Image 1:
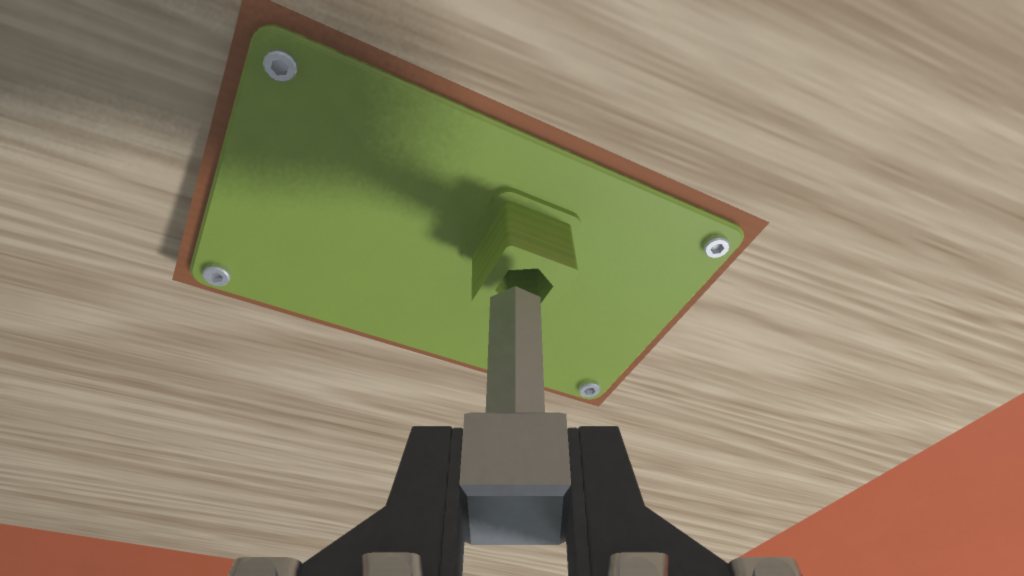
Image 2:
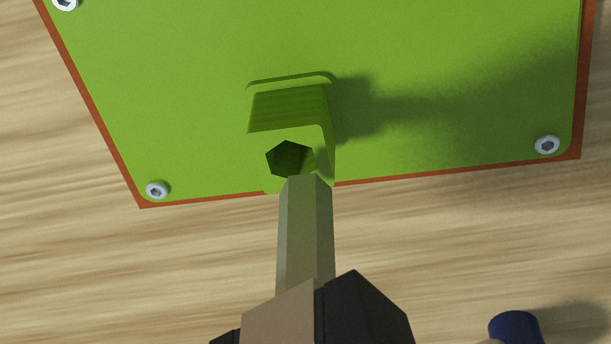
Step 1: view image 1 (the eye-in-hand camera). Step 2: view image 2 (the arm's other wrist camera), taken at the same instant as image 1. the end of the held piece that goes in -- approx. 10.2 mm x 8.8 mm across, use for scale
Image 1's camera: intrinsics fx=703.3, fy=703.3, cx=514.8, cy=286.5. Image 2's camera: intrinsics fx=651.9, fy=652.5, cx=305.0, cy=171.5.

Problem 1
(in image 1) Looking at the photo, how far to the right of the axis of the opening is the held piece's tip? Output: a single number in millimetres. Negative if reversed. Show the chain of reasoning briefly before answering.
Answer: Leading end at [515, 305], opening at [524, 288]
Gap along the axis ≈ 7.3 mm
Pushed straight in, it lands at [513, 278]
Its miss has a component of 10.0 px to the left
Scale that way ≈ 5.33 px/mm
Offset = 10.0 / 5.33 = 1.9 mm
=> -1.9
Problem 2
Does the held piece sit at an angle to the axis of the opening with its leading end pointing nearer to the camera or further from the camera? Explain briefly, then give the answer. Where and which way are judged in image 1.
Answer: Leading end at [515, 305]
30 mm back along its center line: [515, 444]
If it were straight, that would be at [523, 447]
The difference has a component of 3.2 px nearer to the camera
At about 3.95 px/mm, that's 3.2 / 3.95 = 0.8 mm
Its back end leans asin(0.8 / 30) = 2° that way, so its leading end points further from the camera
=> further
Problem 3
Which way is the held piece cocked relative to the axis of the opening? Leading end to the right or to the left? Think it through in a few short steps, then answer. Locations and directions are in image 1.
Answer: Leading end at [515, 305]
30 mm back along its center line: [515, 444]
If it were straight, that would be at [523, 447]
The difference has a component of 8.4 px to the left
At about 6.8 px/mm, that's 8.4 / 6.8 = 1.2 mm
Its back end leans asin(1.2 / 30) = 2° that way, so its leading end points to the right
=> right
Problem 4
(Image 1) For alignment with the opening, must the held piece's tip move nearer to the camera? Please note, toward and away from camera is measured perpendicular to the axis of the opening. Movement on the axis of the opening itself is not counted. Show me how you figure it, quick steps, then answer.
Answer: Image 1: leading end at [515, 305], opening at [524, 288]
Image 2: leading end at [305, 189], opening at [291, 161]
Let g be the gap along the axis, d the offset away from image 1's camera, and s the offset to the right in image 1
s ≈ -1.9 mm
In image 1 it looks 3.0 mm out along the axis: 0.68 g + 0.73 d + 0.01 s = 3.0
In image 2 it looks 5.2 mm out along the axis: 0.66 g - 0.52 d + 0.55 s = 5.2
Solving: g = 7.3 mm, d = -2.7 mm
=> no
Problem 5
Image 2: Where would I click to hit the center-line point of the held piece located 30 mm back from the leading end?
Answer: [305, 318]
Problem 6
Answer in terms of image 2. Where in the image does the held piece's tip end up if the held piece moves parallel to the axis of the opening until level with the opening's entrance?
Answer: [307, 164]
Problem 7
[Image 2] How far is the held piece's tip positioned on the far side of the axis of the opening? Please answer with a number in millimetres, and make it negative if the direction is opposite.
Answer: 0.6
